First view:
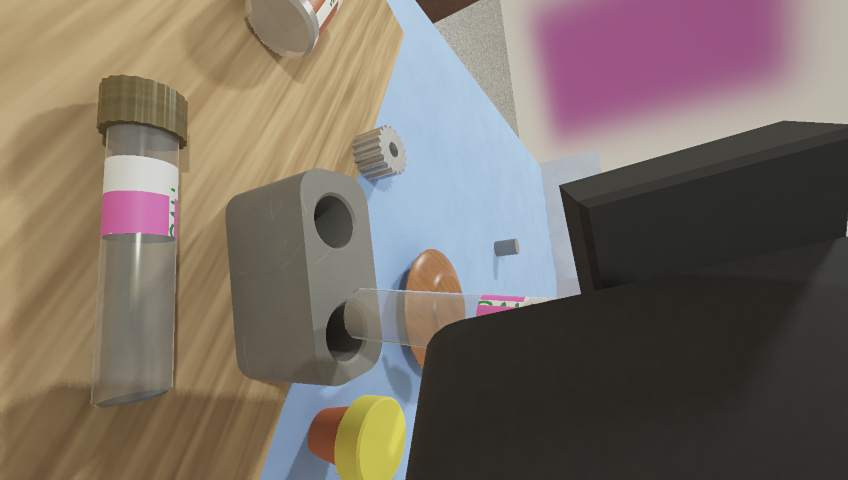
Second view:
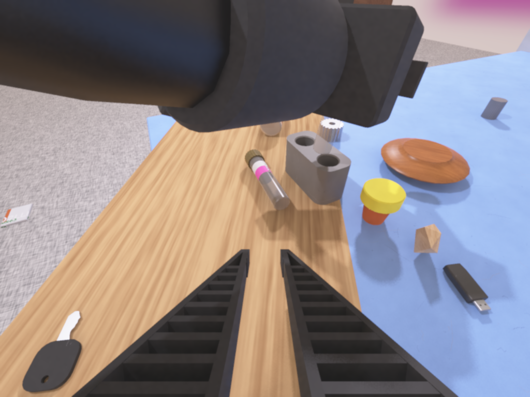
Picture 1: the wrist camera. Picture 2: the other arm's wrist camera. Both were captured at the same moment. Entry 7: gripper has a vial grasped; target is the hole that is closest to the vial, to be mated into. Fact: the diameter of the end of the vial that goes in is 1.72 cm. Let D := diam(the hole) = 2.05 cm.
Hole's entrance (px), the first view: [348, 332]
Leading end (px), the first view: [357, 312]
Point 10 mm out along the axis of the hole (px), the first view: [369, 332]
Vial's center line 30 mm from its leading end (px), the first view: [436, 319]
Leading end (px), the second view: [321, 149]
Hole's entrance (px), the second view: [328, 160]
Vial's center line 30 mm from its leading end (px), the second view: [330, 121]
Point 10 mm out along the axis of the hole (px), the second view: [329, 151]
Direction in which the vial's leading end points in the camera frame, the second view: [-0.09, 0.67, 0.74]
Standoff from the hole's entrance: 9 mm
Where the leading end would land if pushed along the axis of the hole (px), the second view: [320, 157]
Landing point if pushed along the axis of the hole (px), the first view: [338, 313]
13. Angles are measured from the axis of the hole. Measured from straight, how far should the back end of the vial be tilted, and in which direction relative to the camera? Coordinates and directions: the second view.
3°, away from the camera
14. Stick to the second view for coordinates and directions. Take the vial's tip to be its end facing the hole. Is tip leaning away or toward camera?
away
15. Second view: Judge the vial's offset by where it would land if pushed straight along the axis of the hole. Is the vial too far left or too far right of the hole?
left
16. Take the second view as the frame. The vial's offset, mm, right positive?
-8 mm
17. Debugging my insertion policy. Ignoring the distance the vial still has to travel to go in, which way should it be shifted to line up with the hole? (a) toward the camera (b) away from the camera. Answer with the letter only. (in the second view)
a
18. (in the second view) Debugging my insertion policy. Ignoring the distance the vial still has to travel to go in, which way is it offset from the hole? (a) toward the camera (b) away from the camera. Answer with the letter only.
b
